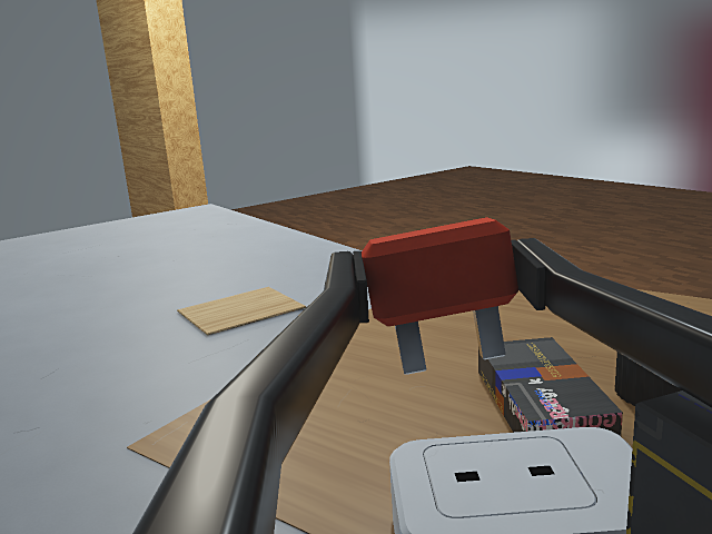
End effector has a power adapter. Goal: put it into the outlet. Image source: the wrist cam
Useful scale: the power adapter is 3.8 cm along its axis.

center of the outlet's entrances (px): (504, 473)

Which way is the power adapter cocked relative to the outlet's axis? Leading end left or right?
right

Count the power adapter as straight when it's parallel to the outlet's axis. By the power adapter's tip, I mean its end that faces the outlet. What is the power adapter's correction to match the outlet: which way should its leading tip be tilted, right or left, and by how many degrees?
Left, 8.6 degrees

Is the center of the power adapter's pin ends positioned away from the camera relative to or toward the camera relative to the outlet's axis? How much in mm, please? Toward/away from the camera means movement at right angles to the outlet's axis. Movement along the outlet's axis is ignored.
4.1 mm toward

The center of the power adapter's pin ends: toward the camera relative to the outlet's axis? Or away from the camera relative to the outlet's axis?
toward
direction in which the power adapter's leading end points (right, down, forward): [0.19, 0.97, 0.15]
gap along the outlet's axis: 37.3 mm
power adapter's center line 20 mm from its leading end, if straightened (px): (452, 295)
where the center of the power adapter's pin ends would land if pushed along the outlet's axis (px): (456, 479)

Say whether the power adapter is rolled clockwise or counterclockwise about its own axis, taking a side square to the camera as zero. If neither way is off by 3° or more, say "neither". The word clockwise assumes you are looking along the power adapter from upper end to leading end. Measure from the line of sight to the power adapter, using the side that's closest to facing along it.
counterclockwise
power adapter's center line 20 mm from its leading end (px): (441, 293)

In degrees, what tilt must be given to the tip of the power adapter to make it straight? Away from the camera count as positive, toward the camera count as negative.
+6.9°

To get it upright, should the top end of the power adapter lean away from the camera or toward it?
toward
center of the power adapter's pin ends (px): (453, 363)

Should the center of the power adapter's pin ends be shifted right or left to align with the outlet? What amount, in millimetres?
13.9 mm right
